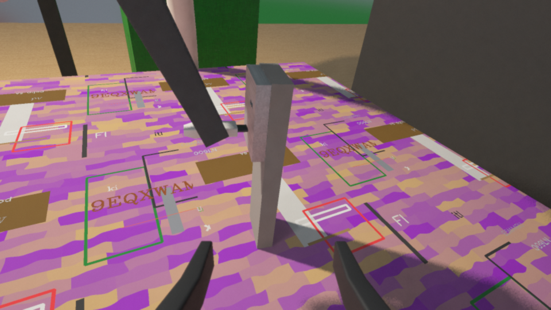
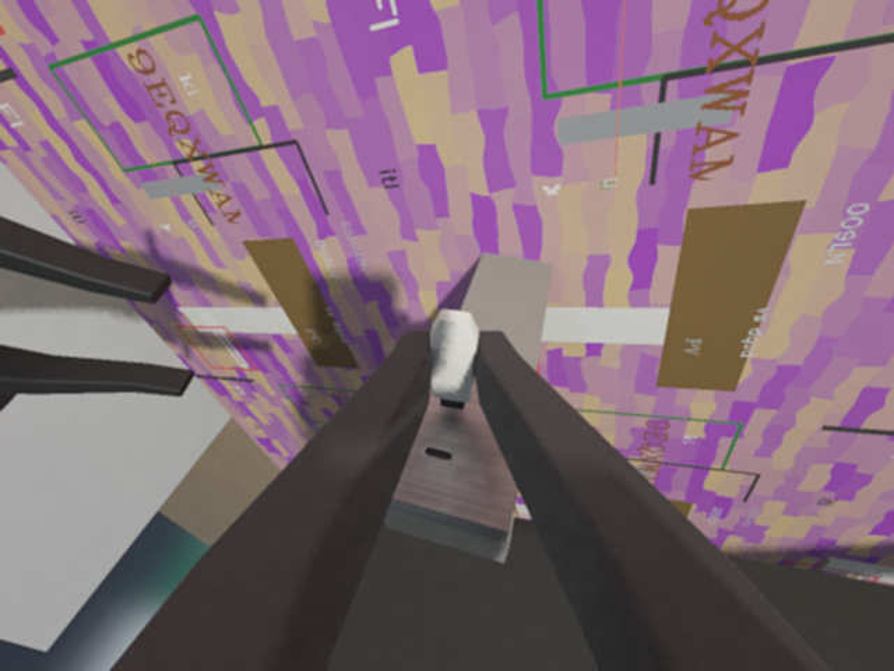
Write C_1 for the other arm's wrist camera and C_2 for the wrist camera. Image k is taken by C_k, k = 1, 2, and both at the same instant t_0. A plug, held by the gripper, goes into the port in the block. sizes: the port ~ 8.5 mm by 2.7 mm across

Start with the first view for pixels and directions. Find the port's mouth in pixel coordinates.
x=251, y=104

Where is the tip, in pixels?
x=247, y=128

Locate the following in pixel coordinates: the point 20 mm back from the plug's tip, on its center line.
x=215, y=129

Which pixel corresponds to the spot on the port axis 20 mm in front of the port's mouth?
x=218, y=104

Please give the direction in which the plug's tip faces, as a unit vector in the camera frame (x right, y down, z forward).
[0.97, -0.06, 0.25]

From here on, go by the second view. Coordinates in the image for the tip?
x=452, y=405

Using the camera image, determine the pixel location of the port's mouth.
x=438, y=453

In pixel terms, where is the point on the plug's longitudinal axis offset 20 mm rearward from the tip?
x=453, y=364

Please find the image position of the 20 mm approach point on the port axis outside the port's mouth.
x=437, y=415

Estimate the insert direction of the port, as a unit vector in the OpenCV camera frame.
[-0.01, 0.72, 0.70]

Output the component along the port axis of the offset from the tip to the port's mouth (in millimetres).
2 mm

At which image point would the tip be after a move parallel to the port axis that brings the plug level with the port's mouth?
x=452, y=409

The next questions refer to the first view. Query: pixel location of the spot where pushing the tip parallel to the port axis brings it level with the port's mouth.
x=250, y=128

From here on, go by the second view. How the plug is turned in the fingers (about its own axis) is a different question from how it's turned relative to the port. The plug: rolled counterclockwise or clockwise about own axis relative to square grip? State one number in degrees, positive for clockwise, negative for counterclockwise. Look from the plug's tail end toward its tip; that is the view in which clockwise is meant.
+11

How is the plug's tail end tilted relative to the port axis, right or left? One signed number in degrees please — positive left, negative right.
0

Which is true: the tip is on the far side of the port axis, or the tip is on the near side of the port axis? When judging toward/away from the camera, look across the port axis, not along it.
Far side

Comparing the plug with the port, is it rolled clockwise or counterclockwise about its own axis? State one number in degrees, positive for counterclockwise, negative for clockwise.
+5
